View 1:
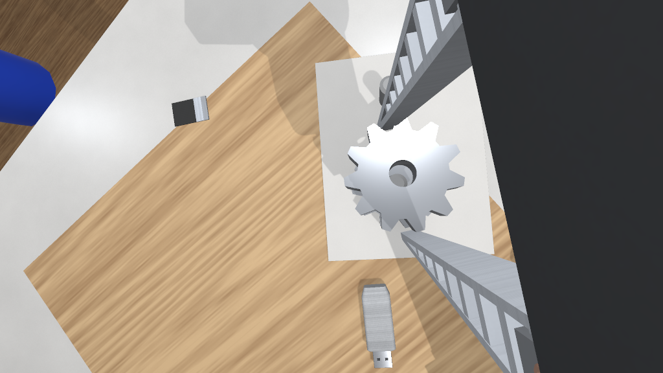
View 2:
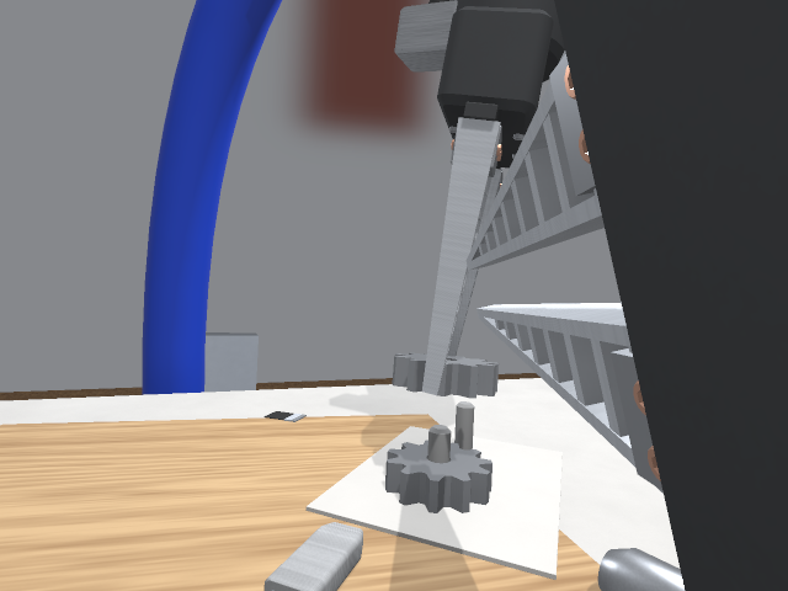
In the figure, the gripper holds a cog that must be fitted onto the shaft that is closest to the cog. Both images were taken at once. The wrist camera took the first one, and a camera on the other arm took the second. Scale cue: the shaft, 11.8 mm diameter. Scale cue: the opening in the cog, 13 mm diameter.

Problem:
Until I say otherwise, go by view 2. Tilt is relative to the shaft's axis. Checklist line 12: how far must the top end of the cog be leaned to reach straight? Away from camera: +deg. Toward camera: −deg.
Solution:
-3°

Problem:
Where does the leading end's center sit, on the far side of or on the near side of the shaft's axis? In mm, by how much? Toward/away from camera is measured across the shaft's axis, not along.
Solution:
far side, 2 mm
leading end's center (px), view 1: (400, 177)
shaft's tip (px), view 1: (397, 183)
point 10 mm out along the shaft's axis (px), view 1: (398, 182)
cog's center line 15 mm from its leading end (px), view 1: (402, 173)
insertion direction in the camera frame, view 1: [0.14, 0.03, 0.99]
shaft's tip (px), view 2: (440, 426)
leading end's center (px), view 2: (443, 387)
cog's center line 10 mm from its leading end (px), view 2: (445, 368)
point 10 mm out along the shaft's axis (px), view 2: (441, 408)
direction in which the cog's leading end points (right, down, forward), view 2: [-0.08, 1.00, -0.05]
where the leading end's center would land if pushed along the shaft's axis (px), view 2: (441, 425)
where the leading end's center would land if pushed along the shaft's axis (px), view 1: (397, 179)

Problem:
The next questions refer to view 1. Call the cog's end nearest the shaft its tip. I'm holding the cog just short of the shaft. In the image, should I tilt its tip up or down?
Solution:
Up

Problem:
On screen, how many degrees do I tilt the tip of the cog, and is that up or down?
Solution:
3°, up
